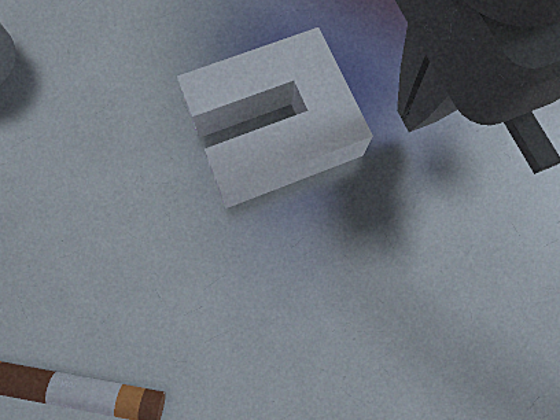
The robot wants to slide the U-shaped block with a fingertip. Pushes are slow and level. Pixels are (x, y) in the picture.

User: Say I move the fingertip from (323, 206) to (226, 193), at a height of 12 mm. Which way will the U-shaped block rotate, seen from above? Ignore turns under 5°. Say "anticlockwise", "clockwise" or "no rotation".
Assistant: clockwise
